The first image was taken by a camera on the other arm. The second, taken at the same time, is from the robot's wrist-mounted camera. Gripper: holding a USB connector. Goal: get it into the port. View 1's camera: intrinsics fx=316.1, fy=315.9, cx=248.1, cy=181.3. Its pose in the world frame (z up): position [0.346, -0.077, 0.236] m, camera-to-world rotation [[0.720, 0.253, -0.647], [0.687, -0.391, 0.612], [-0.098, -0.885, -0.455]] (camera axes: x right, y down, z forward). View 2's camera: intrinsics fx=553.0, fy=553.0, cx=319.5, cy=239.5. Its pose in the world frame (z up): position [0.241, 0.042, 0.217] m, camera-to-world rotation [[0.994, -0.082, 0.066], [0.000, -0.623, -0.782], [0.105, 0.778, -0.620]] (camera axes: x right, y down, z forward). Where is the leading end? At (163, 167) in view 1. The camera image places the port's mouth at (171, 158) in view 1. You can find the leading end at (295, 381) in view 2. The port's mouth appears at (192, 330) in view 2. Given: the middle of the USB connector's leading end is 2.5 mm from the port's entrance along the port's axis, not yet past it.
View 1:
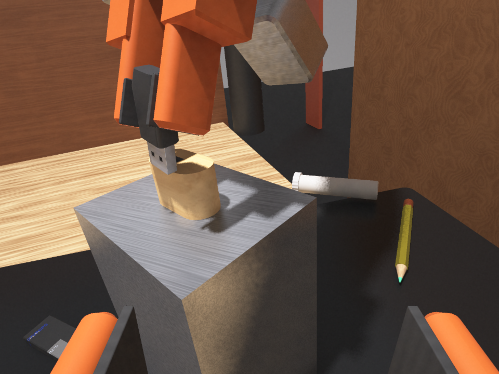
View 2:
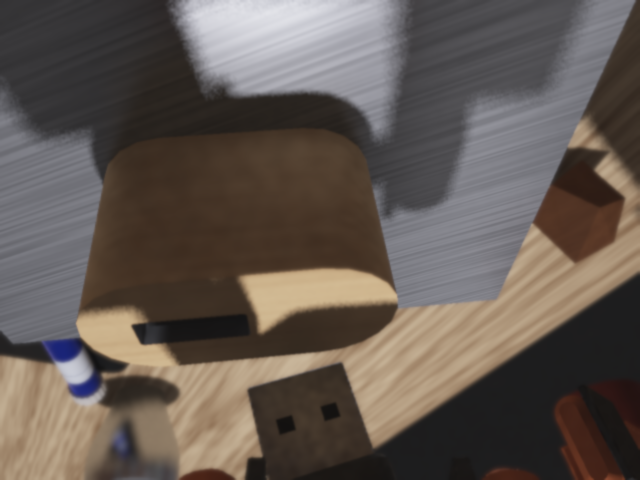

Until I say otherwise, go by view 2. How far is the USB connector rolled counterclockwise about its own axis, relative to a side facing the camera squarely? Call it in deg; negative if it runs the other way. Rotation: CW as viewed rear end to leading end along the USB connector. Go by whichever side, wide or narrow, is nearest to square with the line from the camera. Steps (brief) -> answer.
Across its leading end, its midline runs from (247, 394) to (341, 368)
Square to the camera, that would run from (248, 396) to (341, 366)
So it's rolled about 5° clockwise
Final answer: -5

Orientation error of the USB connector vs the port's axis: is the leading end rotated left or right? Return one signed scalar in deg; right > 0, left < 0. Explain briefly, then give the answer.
Leading end at (295, 381)
10 mm back along its center line: (319, 461)
If it were straight, that would be at (302, 464)
The difference has a component of 16.7 px right
At about 8.87 px/mm, that's 16.7 / 8.87 = 1.9 mm
Its rear end leans asin(1.9 / 10) = 11° that way, so its leading end points left
Final answer: -11

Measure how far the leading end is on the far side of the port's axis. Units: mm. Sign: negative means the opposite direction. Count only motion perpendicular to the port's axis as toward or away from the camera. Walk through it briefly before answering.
View 2: leading end at (295, 381), port at (192, 330)
View 1: leading end at (163, 167), port at (171, 158)
Let g be the gap along the axis, d the offset away from view 2's camera, and s the offset to the right in view 2
s ≈ 11.7 mm
In view 2 it looks 6.1 mm out along the axis: 0.87 g + 0.5 d - 0.05 s = 6.1
In view 1 it looks -3.7 mm across the axis (right is positive): -0.91 d + 0.41 s = -3.7
Solving: g = 2.3 mm, d = 9.3 mm
Final answer: 9.3

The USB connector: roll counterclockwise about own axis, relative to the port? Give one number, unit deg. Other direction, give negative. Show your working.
Across its leading end, its midline runs from (247, 394) to (341, 368)
Matched to the port, that would run from (247, 394) to (341, 368)
So it's rolled about 0°
Final answer: 0
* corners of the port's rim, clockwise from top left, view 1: (159, 157), (168, 153), (184, 159), (175, 163)
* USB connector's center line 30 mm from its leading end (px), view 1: (153, 91)
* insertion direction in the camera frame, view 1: [0.10, 0.88, 0.46]
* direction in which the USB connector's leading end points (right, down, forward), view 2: [-0.29, -0.75, 0.59]
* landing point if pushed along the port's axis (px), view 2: (294, 362)
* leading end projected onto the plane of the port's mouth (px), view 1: (165, 172)
